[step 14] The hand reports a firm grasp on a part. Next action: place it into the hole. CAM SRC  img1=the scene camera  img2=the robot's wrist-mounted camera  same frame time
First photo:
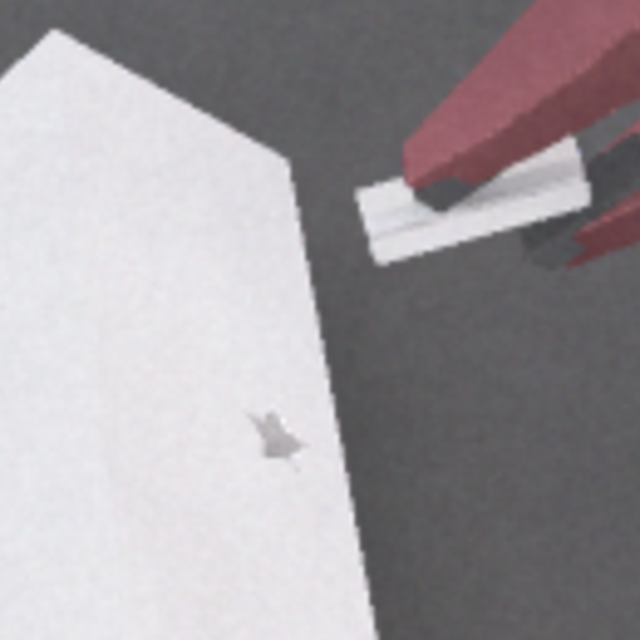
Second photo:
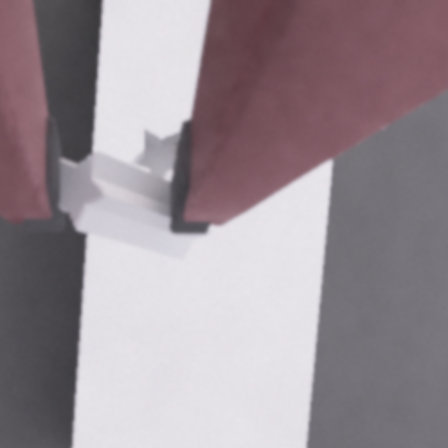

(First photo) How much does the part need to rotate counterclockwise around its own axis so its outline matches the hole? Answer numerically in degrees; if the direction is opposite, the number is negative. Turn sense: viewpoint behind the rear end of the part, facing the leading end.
-3

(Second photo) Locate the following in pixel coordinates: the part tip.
x=185, y=226

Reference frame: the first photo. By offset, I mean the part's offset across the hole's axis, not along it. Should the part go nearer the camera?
Yes

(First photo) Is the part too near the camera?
No

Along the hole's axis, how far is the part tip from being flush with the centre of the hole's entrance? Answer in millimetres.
22.8 mm

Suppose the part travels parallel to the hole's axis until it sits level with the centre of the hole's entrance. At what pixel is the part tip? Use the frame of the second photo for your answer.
x=174, y=251

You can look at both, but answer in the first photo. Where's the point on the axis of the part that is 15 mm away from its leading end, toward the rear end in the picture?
x=484, y=191

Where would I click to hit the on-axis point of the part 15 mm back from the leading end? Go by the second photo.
x=130, y=206

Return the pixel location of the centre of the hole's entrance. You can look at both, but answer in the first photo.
x=278, y=438

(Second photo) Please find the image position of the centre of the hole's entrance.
x=159, y=155

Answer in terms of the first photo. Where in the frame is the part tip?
x=365, y=225

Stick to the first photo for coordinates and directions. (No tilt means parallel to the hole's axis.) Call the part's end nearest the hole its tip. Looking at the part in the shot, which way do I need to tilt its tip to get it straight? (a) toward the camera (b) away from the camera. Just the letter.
b

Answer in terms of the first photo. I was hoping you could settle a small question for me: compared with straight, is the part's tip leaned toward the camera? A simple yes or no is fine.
Yes

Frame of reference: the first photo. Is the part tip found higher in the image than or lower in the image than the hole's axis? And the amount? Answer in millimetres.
13.3 mm higher

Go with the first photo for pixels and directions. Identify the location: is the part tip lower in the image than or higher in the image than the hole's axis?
higher

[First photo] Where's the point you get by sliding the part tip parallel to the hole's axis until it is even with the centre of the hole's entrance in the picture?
x=240, y=330

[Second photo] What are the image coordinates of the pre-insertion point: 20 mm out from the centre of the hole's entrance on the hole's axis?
x=167, y=118

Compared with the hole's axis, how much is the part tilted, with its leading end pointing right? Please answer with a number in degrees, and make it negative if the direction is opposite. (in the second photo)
+34

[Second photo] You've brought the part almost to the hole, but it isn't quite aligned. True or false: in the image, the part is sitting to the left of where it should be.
False

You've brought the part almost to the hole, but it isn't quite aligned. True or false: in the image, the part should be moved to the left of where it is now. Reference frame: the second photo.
True
